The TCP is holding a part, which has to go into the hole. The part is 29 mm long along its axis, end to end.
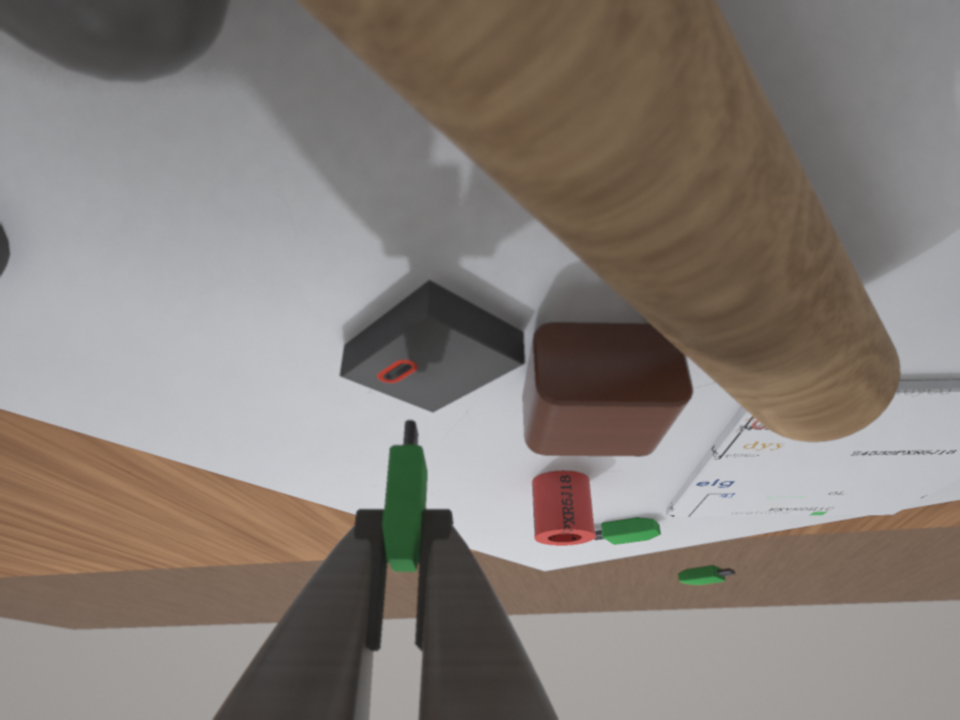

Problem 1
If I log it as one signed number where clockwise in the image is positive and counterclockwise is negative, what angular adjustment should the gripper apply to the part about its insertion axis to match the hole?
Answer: 43°
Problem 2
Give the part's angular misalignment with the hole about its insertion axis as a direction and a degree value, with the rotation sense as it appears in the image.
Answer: anticlockwise 43 deg
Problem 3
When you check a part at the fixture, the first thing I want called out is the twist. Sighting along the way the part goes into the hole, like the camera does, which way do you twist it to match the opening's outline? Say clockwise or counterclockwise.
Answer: clockwise
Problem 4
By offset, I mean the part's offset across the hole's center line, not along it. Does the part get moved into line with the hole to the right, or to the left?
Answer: left
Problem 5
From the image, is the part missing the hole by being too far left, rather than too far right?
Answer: No
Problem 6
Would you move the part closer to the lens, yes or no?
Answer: Yes
